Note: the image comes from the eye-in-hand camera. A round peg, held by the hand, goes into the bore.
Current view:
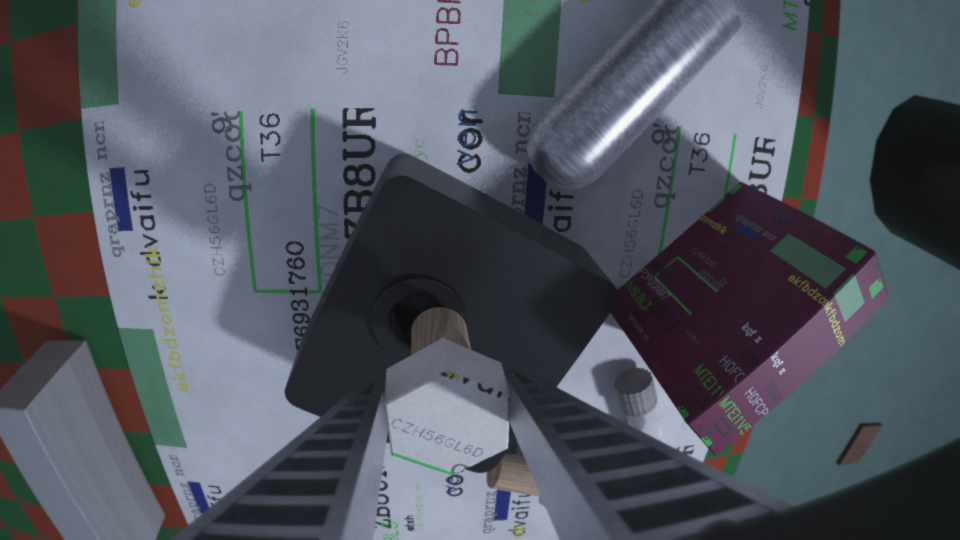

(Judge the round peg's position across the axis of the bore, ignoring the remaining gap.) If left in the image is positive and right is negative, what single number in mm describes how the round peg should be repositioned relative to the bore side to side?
+6.1 mm

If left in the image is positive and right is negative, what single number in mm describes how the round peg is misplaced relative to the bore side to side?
-6.1 mm

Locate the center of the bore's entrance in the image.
(418, 323)

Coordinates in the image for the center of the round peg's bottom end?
(439, 332)

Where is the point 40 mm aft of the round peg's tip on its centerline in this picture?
(447, 415)

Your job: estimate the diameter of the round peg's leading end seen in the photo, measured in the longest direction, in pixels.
56 px

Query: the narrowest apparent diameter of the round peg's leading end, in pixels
48 px

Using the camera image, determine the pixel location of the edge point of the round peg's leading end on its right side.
(466, 330)

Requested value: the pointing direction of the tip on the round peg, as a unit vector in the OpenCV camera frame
[-0.12, -0.39, 0.91]

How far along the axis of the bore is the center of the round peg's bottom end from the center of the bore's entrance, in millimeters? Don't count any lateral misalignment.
7.3 mm

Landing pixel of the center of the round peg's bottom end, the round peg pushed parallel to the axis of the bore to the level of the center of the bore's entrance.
(438, 320)

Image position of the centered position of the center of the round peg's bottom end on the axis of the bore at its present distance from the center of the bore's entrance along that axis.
(419, 334)
